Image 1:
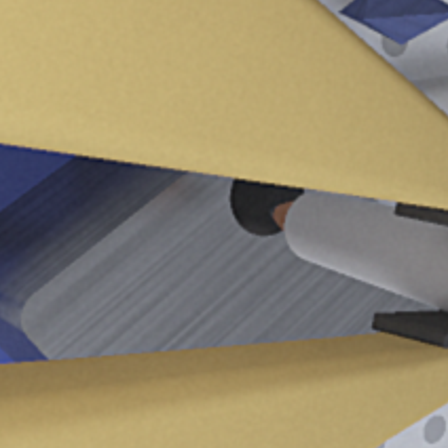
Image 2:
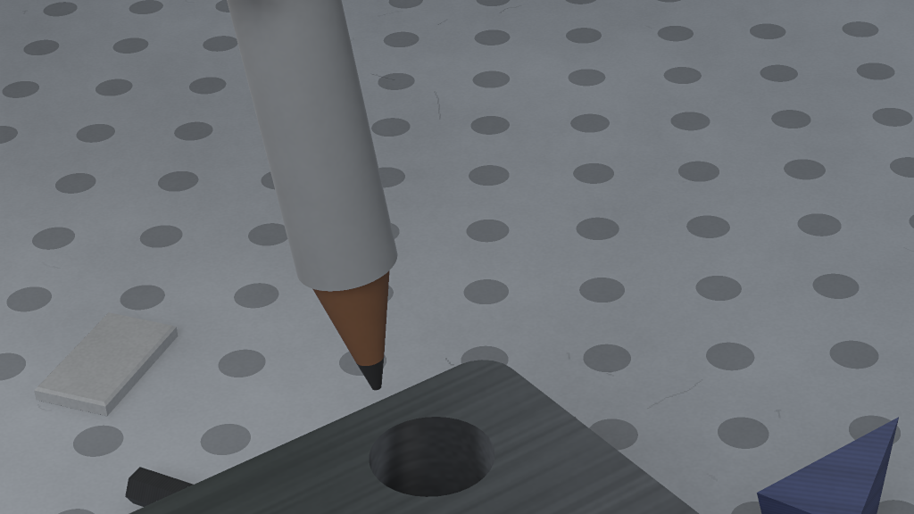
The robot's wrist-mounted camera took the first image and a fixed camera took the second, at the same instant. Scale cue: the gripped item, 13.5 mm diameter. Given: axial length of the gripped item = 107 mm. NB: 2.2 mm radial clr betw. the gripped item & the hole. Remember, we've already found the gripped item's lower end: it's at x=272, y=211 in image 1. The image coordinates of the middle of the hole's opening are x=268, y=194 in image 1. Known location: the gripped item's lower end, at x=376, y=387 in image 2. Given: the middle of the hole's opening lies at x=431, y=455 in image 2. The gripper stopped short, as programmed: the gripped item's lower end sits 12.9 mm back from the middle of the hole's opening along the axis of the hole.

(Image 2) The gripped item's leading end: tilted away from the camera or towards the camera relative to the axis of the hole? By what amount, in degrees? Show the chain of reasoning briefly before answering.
If it were straight, the gripped item would be seen about 53° from end-on
It's seen about 56° from end-on
Its tail end leans 56 - 53 = 3° away from the camera, so its leading end points towards the camera
Answer: Towards, 3°
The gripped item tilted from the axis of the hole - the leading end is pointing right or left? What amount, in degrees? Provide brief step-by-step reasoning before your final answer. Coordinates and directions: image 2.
Leading end at x=376, y=387
50 mm back along its center line: x=298, y=57
If it were straight, that would be at x=351, y=58
The difference has a component of 53.8 px left
At about 8.19 px/mm, that's 53.8 / 8.19 = 6.6 mm
Its tail end leans asin(6.6 / 50) = 8° that way, so its leading end points right
Answer: Right, 8°
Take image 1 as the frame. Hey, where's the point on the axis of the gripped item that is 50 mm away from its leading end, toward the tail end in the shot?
x=403, y=251
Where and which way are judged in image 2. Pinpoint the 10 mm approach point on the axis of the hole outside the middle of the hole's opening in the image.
x=428, y=398
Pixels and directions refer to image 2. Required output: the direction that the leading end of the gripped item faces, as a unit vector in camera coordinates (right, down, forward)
[0.17, 0.85, 0.50]
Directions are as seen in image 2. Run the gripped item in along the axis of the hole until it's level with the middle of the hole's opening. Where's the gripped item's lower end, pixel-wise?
x=382, y=461
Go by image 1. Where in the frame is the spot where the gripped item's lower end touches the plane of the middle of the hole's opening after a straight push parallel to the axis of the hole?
x=238, y=201
